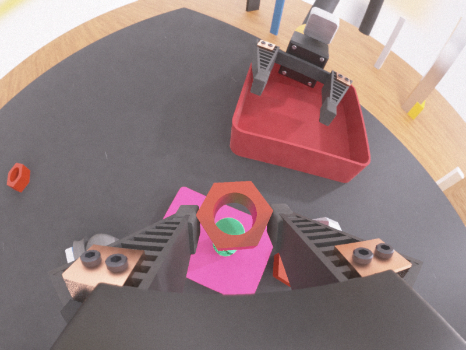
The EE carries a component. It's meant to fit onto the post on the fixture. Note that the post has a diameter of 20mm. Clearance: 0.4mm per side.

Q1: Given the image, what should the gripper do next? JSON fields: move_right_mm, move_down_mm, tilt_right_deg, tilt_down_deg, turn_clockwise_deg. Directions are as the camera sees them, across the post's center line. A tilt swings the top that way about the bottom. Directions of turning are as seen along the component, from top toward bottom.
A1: {"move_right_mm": -2.2, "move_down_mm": 5.0, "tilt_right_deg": 3, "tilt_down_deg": -2, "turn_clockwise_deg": 0}
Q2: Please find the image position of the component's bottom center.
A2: (233, 220)
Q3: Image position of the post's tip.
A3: (228, 233)
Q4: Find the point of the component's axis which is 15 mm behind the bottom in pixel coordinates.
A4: (234, 214)
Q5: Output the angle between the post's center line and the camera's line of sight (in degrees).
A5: 12°
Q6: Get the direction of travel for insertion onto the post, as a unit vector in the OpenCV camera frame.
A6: [-0.05, 0.46, 0.89]
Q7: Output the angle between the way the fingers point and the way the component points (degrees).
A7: 36°
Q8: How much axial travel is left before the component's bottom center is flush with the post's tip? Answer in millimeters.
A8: Hard to tell when looking along the axis: probably 4 to 17 mm. A side view would help.
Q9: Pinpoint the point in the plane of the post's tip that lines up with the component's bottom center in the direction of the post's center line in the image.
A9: (232, 224)
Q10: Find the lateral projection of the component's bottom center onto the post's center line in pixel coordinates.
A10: (229, 229)
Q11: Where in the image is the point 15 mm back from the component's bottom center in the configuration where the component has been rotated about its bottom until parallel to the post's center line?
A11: (236, 213)
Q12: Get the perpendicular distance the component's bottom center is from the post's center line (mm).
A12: 5 mm
